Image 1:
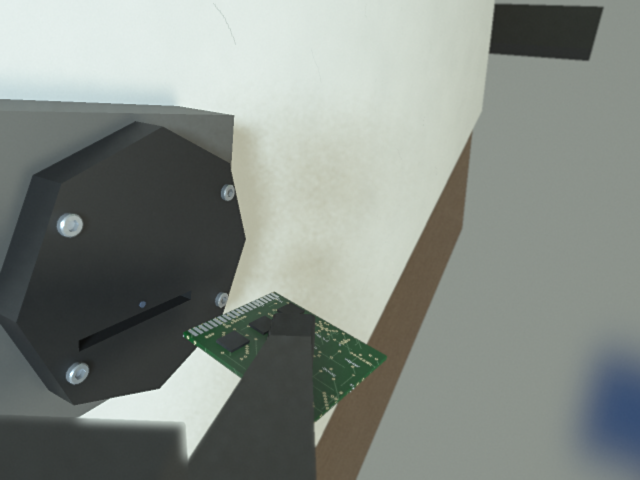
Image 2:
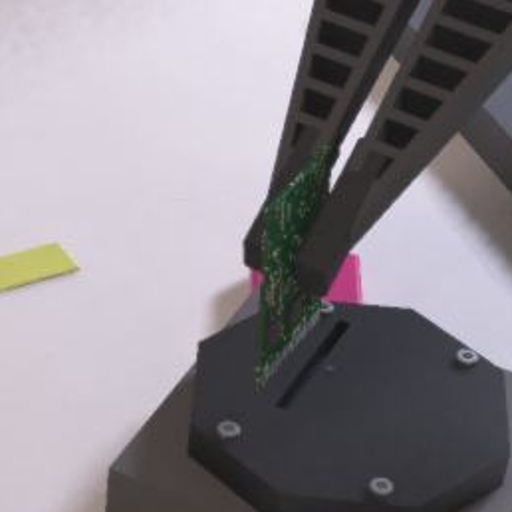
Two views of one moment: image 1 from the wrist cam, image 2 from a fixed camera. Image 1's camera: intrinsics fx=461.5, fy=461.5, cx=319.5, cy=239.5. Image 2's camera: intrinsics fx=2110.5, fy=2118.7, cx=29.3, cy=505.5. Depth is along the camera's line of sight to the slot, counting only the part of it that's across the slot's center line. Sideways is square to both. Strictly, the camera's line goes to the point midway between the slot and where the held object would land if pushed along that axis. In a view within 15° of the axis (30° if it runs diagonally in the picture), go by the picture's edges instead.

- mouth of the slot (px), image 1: (142, 317)
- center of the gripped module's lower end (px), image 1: (233, 311)
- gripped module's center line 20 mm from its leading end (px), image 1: (276, 339)
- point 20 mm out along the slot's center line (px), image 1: (190, 338)
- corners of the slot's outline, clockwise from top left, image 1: (78, 340), (191, 290), (191, 299), (78, 351)
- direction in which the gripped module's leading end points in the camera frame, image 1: [-0.79, -0.37, 0.48]
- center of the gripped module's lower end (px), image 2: (288, 352)
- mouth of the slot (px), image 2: (313, 363)
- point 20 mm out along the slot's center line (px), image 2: (322, 305)
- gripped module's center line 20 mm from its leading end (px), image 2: (292, 283)
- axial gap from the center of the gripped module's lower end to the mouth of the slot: 18.8 mm
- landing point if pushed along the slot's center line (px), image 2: (280, 408)
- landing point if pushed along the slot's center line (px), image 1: (191, 295)
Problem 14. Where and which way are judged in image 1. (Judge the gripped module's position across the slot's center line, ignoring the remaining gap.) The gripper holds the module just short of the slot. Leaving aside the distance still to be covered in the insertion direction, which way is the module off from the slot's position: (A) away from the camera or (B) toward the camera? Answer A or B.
A
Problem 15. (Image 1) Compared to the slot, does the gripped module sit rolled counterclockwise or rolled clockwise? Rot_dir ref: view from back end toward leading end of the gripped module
counterclockwise
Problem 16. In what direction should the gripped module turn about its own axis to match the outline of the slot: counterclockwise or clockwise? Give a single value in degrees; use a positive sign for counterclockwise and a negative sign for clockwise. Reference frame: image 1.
-2
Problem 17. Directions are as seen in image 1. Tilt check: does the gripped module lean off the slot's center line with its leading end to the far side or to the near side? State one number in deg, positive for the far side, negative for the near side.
+2
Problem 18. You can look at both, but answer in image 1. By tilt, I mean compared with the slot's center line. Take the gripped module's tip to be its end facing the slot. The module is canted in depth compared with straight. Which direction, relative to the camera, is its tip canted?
Away from the camera
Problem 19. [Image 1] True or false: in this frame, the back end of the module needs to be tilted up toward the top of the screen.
True
